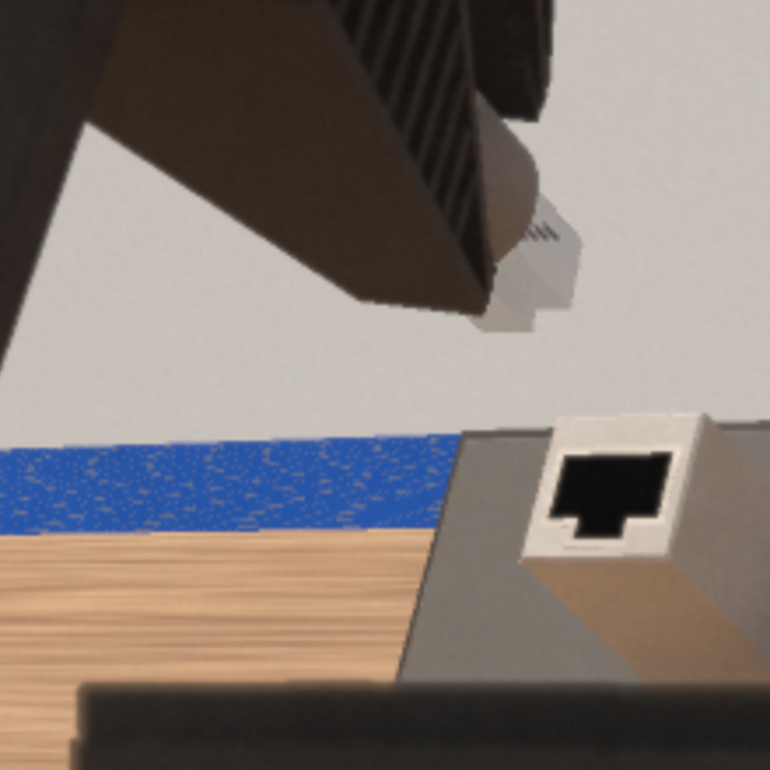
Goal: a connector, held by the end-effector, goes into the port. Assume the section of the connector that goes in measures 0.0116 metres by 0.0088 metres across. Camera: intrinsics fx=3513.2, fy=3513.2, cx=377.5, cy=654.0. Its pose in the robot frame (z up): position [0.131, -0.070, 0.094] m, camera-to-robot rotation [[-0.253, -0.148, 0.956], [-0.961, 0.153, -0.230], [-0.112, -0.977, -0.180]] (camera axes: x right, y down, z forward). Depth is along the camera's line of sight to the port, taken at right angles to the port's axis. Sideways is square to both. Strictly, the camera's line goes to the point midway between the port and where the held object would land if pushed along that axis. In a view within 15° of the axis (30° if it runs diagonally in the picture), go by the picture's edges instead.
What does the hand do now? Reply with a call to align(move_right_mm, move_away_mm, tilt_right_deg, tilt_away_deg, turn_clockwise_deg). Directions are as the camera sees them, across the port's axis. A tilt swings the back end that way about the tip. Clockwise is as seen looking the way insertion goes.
align(-6.9, -6.5, 0, 10, 1)
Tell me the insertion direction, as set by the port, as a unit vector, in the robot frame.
[0.53, -0.59, -0.61]
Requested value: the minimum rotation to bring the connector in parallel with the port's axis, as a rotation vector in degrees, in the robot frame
[2, 8, -6]
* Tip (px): (518, 276)
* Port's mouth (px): (610, 485)
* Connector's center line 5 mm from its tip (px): (497, 253)
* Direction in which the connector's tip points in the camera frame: [0.41, 0.31, 0.86]
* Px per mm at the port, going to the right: 10.8
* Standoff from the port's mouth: 22 mm
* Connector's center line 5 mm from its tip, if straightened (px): (491, 247)
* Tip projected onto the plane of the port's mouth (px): (628, 396)
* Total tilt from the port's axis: 10°
